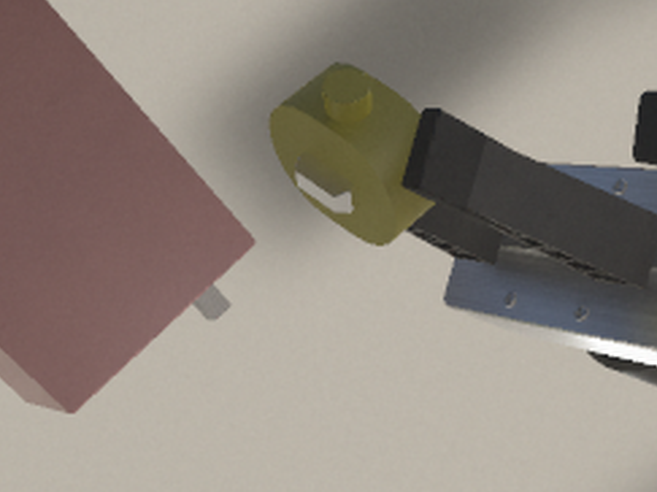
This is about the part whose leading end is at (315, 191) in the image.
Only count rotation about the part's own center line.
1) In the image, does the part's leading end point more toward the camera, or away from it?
toward
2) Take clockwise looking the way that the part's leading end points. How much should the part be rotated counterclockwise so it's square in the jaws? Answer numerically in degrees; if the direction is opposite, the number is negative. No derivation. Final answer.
-32
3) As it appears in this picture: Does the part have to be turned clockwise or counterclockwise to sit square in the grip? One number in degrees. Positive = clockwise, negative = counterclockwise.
-32
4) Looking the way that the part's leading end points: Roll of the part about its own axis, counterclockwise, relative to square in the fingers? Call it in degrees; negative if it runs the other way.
+32
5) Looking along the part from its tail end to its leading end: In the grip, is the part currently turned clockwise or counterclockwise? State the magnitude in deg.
counterclockwise, 32°
